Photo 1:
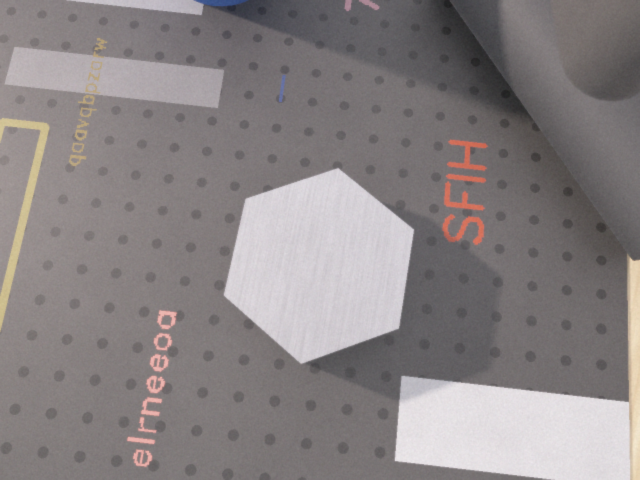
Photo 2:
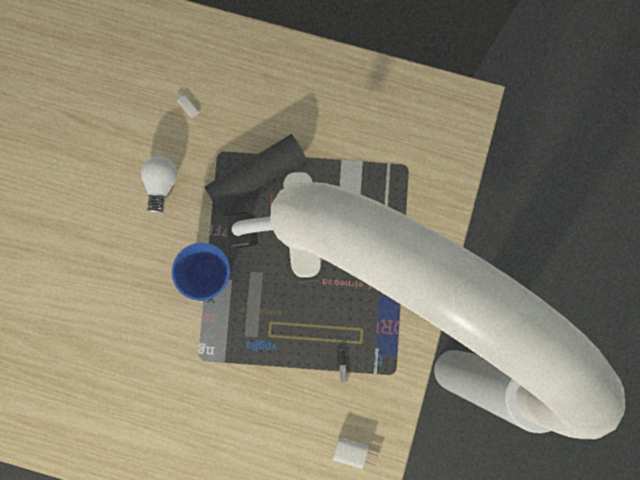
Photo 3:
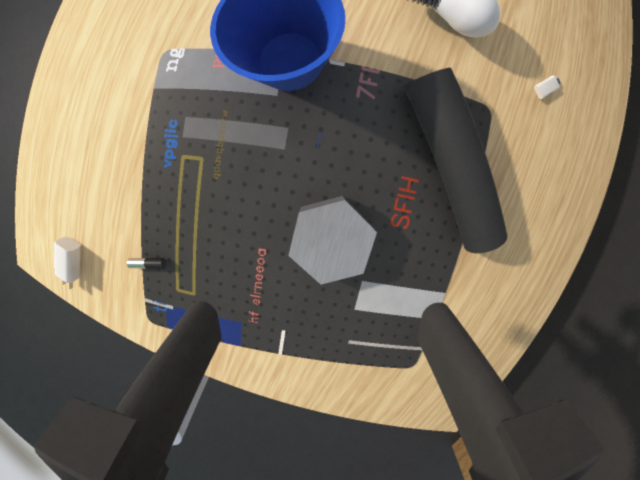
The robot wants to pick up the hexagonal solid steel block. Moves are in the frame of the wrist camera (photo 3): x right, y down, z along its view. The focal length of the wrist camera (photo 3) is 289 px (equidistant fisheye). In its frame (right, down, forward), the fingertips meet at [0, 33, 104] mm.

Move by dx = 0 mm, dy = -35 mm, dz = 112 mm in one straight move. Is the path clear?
Yes.

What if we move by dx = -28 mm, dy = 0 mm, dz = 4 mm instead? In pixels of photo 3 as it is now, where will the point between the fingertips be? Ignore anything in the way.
[247, 323]

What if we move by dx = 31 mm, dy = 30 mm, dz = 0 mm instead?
[394, 393]

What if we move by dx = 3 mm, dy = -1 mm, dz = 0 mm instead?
[327, 325]

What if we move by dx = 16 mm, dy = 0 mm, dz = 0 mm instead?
[362, 328]

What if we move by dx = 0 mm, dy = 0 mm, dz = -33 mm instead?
[319, 365]

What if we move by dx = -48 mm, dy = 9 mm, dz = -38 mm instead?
[151, 386]

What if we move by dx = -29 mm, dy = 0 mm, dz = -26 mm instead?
[221, 351]

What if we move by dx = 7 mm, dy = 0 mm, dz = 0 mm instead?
[338, 328]
